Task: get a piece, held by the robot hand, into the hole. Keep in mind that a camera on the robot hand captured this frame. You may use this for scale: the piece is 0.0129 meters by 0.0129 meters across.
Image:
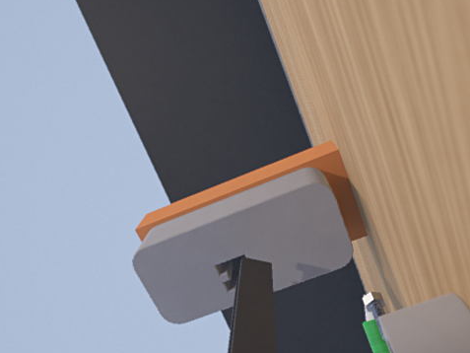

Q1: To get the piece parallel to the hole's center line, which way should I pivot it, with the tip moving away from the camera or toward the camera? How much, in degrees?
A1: Toward, 2.0°
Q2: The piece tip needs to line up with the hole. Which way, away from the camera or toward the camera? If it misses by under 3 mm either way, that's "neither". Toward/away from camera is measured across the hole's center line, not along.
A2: Away
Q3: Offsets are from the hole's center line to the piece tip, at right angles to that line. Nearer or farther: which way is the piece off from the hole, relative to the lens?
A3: Nearer
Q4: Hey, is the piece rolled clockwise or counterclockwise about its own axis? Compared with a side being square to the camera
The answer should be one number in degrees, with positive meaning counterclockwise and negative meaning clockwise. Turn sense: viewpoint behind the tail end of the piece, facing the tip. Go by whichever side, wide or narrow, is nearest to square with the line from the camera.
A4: -10.5
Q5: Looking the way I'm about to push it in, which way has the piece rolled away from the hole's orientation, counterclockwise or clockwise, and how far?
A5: Clockwise, 35.2°.
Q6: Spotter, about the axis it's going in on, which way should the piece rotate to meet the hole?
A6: Counterclockwise
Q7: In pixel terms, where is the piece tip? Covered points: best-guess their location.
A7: [253, 273]
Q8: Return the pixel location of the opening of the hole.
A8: [236, 273]
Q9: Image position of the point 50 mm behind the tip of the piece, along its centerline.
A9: [250, 343]
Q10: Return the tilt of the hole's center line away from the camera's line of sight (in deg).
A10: 28.7°
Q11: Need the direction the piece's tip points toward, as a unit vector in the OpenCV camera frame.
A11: [-0.01, -0.34, 0.94]
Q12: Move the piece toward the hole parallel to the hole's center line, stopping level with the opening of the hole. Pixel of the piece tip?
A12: [254, 260]
